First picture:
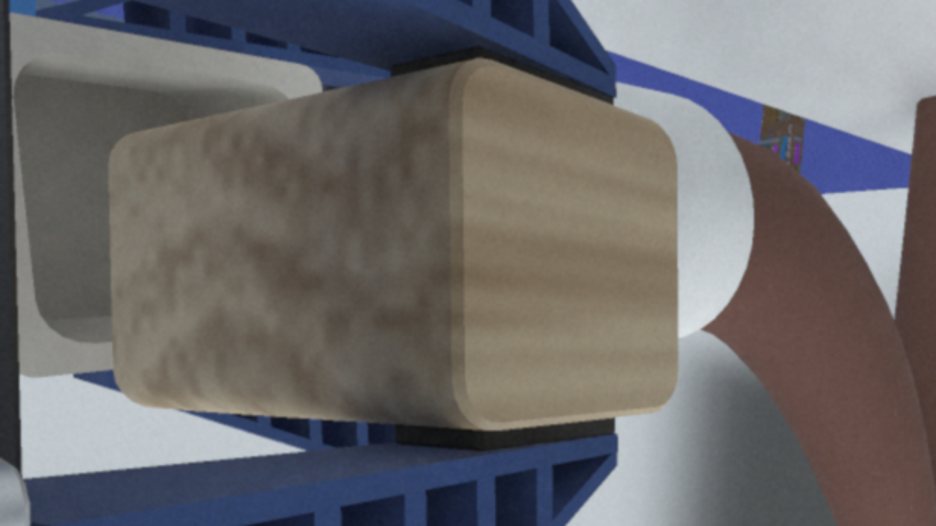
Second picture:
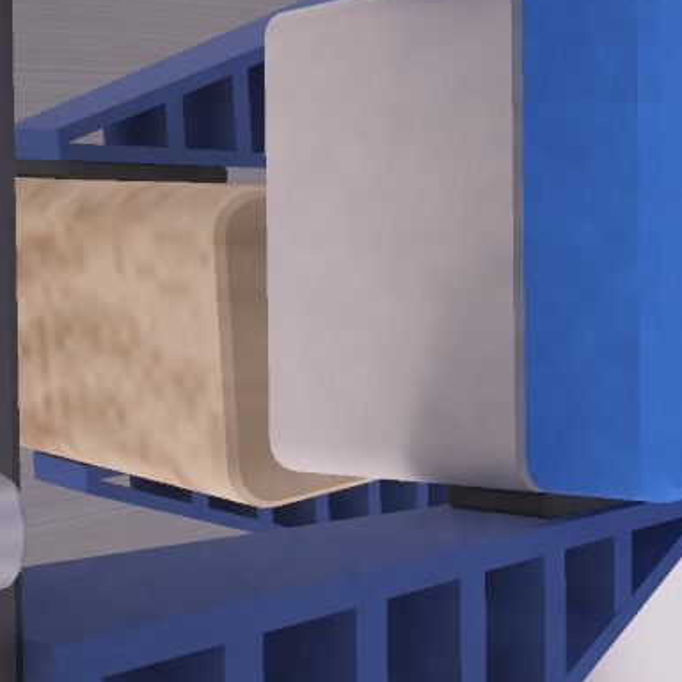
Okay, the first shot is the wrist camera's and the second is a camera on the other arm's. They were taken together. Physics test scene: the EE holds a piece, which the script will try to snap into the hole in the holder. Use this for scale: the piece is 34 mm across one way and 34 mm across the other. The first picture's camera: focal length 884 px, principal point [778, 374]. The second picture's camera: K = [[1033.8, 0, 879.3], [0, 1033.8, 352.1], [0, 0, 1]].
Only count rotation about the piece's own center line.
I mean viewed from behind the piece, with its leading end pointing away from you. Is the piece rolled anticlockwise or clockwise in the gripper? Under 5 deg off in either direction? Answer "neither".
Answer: neither
